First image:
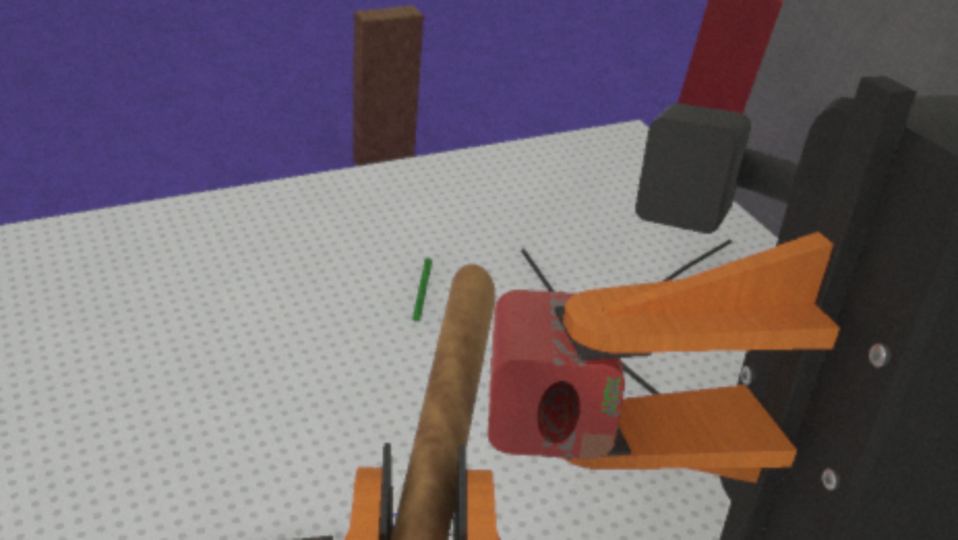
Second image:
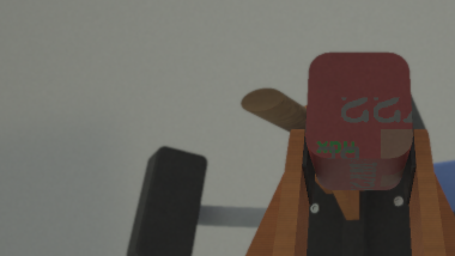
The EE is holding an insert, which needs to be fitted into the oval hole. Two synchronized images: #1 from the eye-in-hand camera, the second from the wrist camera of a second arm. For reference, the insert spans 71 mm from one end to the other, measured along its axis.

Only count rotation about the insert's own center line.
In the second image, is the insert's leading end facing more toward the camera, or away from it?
Toward

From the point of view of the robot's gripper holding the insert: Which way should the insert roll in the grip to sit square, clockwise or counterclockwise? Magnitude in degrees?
Clockwise, 2°
